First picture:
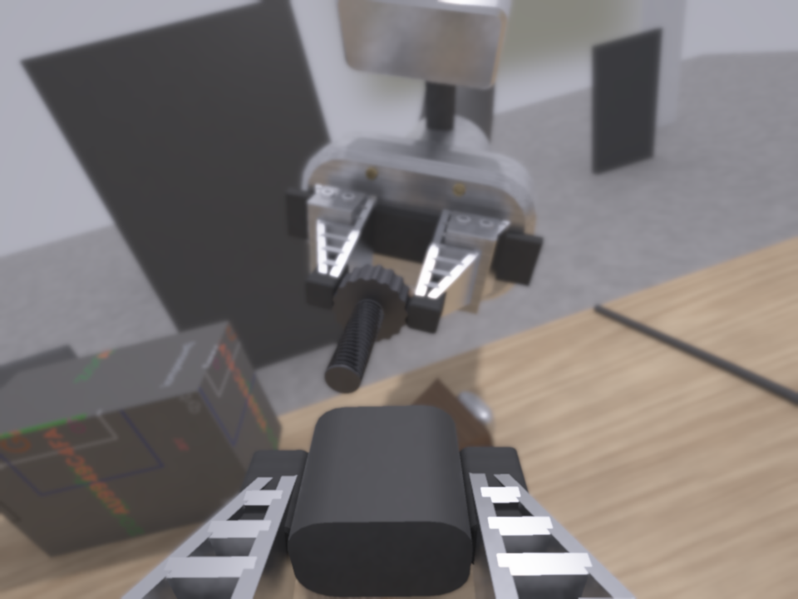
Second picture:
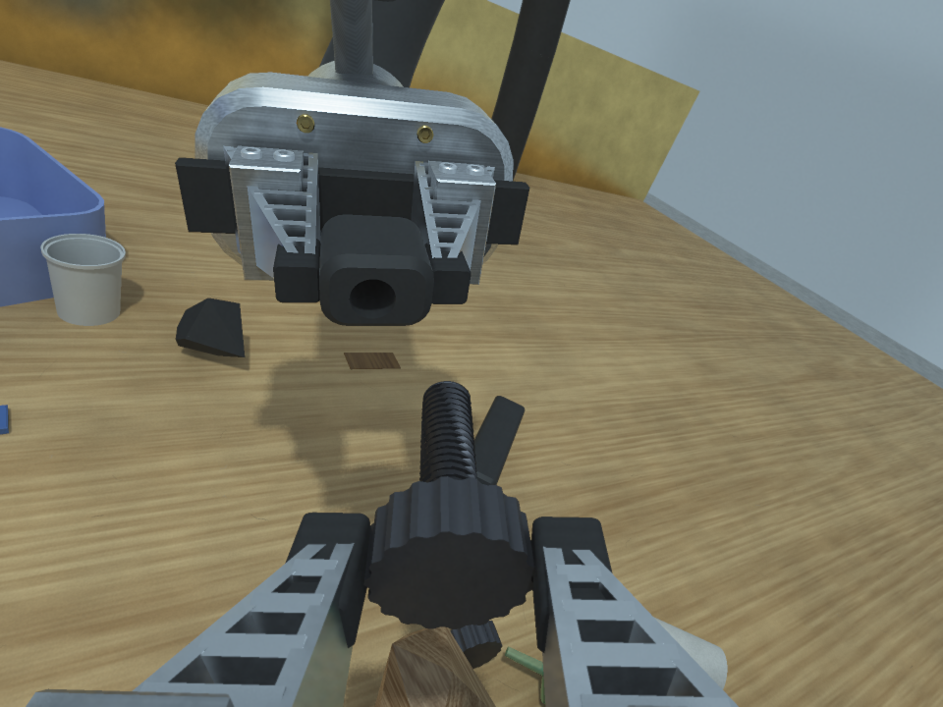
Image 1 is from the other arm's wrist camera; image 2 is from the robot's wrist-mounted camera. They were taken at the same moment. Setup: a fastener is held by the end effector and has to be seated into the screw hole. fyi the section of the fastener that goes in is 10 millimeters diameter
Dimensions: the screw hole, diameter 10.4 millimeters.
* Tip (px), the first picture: (341, 380)
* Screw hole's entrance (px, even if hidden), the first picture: (392, 437)
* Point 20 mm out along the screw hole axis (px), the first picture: (394, 369)
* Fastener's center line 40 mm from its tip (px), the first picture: (375, 297)
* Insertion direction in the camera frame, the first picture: [-0.01, 0.50, -0.87]
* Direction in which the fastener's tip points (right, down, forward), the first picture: [-0.16, 0.52, -0.84]
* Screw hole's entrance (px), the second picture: (372, 299)
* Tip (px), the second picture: (446, 398)
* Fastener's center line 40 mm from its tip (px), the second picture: (451, 581)
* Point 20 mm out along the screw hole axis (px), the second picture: (378, 352)
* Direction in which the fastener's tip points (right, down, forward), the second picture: [-0.06, -0.57, 0.82]
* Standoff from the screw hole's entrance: 25.7 mm
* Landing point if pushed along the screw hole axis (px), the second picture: (428, 327)
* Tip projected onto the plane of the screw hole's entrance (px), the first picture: (326, 466)
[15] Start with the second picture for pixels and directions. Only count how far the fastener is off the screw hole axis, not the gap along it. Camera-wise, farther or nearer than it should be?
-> Farther
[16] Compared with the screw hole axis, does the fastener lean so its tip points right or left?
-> Right
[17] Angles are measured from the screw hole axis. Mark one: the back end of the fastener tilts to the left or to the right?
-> left
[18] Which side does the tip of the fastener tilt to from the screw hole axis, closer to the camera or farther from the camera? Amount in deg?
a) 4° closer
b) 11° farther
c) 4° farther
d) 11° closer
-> c
